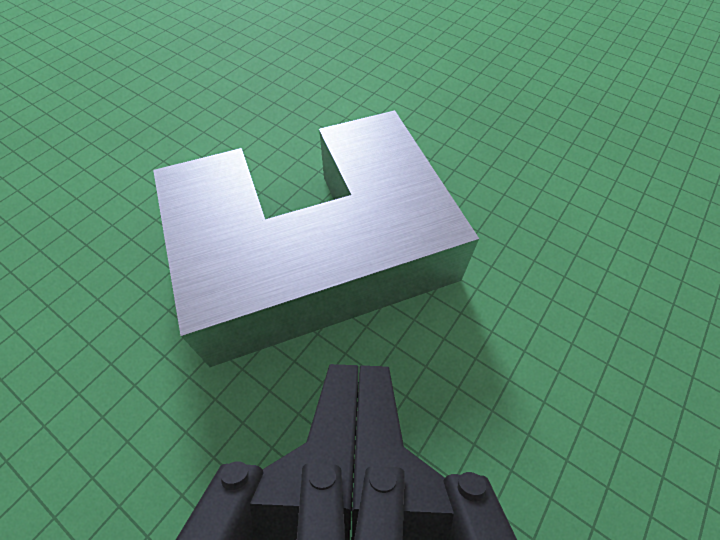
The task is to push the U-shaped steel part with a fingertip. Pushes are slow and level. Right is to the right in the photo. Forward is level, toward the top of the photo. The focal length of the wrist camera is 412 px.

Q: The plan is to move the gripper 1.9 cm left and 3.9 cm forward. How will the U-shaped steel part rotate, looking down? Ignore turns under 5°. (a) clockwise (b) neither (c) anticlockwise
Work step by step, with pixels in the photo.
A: The push goes from [358, 382] to [296, 257].
In the photo, it goes mostly up.
The center of mass is at [313, 233]. Projected to the push's height, it's at [312, 221].
The push's line passes left of the center of mass.
Pushing up, left of the center of mass, turns it clockwise.
Answer: a

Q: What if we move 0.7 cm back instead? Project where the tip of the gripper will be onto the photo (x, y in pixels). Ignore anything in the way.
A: [358, 411]

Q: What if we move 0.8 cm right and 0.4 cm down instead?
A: [389, 387]

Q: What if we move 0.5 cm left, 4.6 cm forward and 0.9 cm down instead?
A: [343, 255]

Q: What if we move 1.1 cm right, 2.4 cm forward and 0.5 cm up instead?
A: [398, 293]

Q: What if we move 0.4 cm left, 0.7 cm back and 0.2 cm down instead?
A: [341, 413]
